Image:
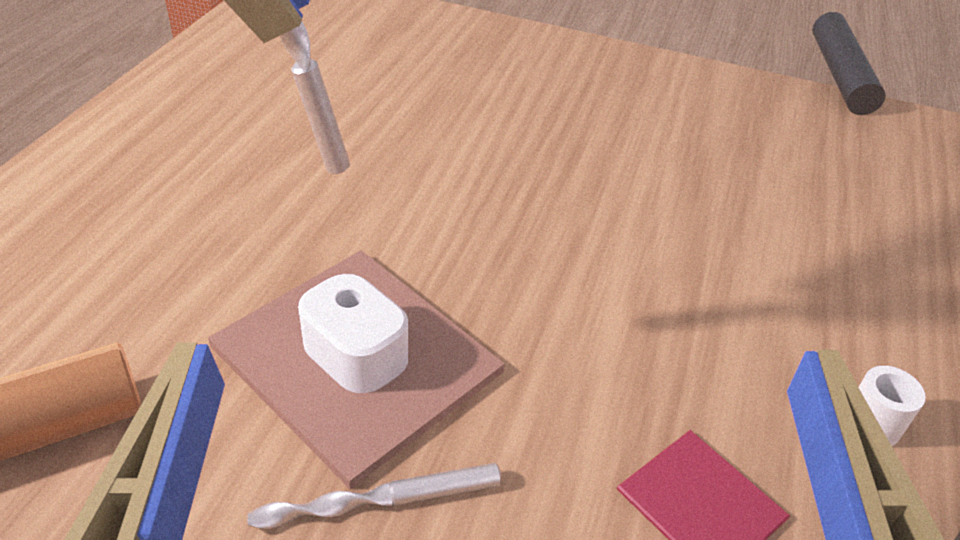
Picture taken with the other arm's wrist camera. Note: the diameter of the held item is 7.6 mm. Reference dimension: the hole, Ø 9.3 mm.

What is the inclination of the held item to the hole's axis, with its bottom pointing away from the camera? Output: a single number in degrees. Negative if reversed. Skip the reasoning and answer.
-4
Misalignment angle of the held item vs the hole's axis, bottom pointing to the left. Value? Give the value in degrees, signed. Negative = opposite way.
-12
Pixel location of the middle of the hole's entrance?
[349, 297]
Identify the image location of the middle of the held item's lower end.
[339, 168]
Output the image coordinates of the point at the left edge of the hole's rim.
[335, 298]
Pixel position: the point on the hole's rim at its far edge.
[348, 288]
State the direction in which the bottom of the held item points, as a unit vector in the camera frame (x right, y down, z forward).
[0.17, 0.74, 0.65]
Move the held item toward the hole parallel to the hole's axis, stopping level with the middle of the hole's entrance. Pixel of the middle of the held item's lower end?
[348, 297]
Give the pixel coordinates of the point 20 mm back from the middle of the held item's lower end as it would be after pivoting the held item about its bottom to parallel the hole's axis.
[334, 113]
